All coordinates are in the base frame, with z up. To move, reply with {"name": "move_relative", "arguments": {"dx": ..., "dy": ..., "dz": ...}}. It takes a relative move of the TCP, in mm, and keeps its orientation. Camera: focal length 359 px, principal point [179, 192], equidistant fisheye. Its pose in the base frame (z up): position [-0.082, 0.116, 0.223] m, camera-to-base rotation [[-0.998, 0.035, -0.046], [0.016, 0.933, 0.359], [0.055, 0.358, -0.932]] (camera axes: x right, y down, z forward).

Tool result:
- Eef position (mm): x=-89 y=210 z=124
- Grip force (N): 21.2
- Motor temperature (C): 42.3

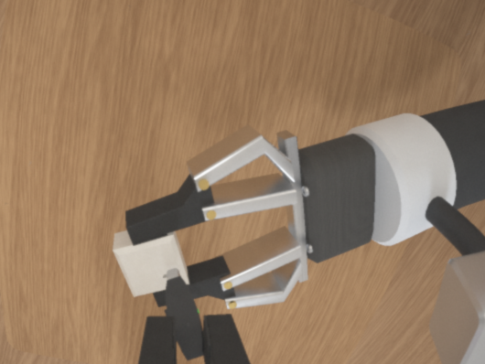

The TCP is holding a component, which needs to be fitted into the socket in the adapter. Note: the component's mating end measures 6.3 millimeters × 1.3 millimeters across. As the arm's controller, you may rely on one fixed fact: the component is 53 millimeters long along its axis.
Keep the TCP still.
{"name": "move_relative", "arguments": {"dx": 0, "dy": 0, "dz": 0}}
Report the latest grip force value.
21.2 N
